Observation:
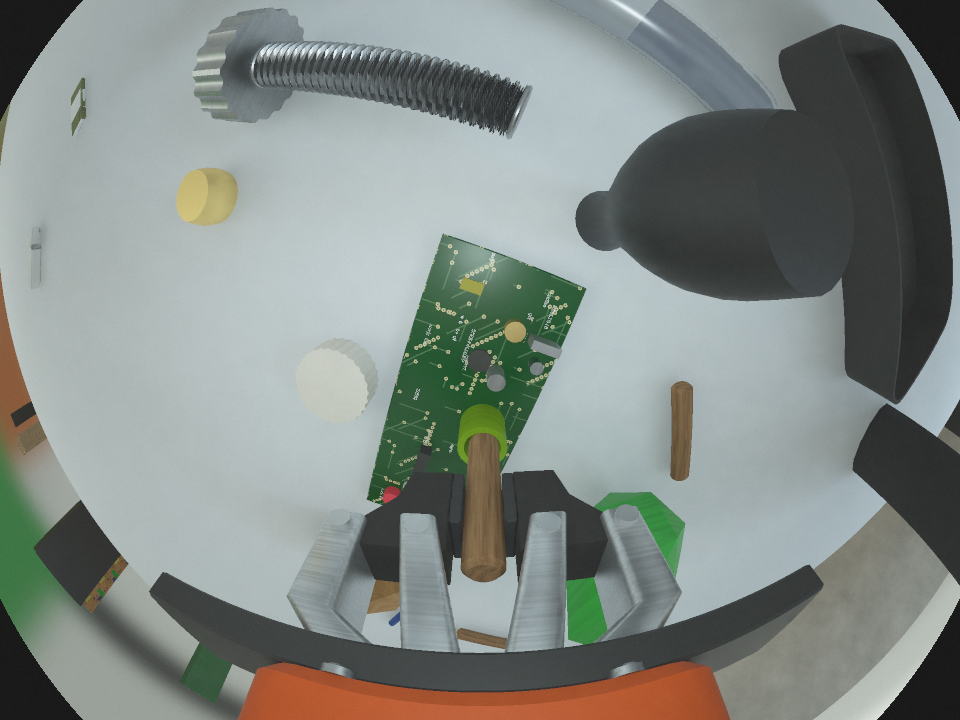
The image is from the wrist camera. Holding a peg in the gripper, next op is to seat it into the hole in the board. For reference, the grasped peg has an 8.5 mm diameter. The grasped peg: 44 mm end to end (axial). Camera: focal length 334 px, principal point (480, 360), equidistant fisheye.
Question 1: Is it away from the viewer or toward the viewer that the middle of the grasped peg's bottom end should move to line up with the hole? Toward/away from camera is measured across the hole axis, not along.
Away

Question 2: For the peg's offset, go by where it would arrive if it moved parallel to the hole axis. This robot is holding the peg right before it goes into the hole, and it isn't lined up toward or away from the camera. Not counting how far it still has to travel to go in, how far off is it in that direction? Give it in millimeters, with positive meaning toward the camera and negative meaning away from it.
+3.0 mm

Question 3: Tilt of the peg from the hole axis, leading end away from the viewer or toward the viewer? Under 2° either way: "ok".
ok

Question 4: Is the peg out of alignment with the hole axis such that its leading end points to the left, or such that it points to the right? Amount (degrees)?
0°

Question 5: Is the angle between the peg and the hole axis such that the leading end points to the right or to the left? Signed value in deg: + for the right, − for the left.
0

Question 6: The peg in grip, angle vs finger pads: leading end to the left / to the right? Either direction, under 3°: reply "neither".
neither

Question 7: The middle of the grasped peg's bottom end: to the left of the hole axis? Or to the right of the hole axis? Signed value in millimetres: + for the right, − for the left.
0.4
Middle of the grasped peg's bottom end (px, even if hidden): (483, 442)
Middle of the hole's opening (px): (482, 448)
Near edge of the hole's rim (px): (482, 432)
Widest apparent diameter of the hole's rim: 37 px
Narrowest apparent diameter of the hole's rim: 30 px
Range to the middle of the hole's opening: 10.0 cm
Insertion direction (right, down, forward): [0.01, -0.33, 0.94]
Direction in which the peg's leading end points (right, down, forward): [0.01, -0.33, 0.94]
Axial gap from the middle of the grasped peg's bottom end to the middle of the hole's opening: 1.6 mm
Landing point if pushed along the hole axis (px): (483, 439)
